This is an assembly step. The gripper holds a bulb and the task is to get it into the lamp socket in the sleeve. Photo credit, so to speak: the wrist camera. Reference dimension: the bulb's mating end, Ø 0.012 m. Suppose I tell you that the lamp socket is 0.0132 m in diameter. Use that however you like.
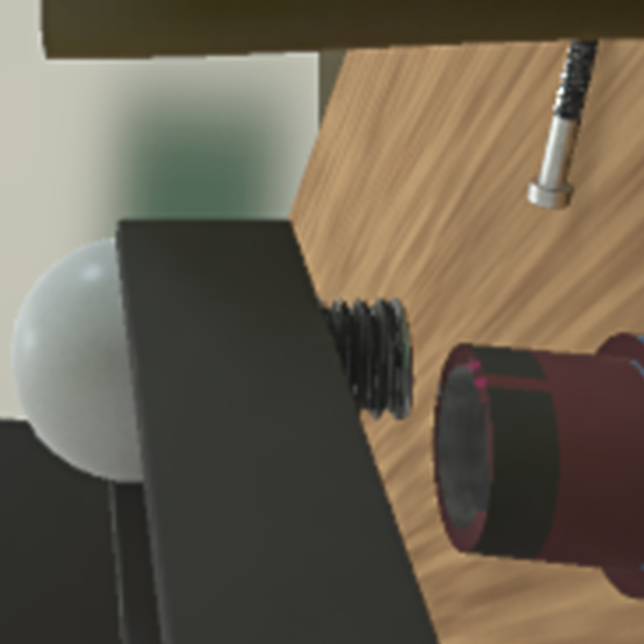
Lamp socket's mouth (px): [459, 445]
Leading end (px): [403, 358]
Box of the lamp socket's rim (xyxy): [438, 365, 484, 529]
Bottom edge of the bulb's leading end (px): [407, 420]
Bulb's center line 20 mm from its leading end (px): [193, 357]
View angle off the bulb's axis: 81°
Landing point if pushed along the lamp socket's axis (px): [421, 359]
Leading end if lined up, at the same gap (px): [439, 443]
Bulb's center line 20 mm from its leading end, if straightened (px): [194, 339]

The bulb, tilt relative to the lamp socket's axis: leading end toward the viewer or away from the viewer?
Toward

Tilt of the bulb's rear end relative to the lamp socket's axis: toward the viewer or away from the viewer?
Away

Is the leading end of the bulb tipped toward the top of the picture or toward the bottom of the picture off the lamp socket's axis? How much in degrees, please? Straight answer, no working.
Up, 5°

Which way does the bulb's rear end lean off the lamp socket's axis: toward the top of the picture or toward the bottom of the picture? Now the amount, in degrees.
Down, 5°

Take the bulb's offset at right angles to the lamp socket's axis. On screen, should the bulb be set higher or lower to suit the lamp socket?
lower

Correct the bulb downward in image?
Yes

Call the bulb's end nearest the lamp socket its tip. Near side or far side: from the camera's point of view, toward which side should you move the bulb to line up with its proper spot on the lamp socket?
Near side

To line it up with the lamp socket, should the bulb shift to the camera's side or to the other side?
the camera's side
